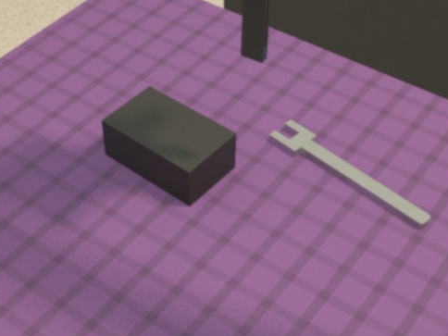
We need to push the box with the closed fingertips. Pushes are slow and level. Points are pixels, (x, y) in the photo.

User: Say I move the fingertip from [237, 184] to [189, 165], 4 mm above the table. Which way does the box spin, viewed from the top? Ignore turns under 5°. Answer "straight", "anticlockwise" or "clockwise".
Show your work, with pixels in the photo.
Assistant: In the photo, it goes mostly left.
The center of mass is at [169, 144]. Projected to the push's height, it's at [169, 157].
The push's line passes through the center of mass.
Pushing left, through the center of mass, slides it with almost no turn.
Answer: straight
